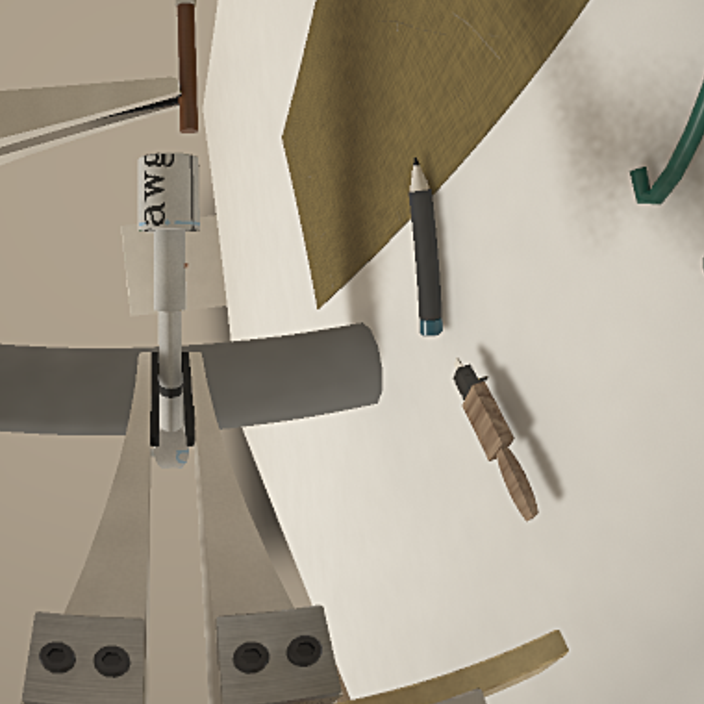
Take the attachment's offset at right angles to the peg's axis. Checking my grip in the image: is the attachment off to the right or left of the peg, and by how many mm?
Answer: Left, 6.1 mm

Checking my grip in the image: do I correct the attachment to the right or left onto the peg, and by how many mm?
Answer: Right, 6.1 mm

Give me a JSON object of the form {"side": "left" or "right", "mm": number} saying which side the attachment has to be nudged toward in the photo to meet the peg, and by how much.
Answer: {"side": "right", "mm": 6.1}
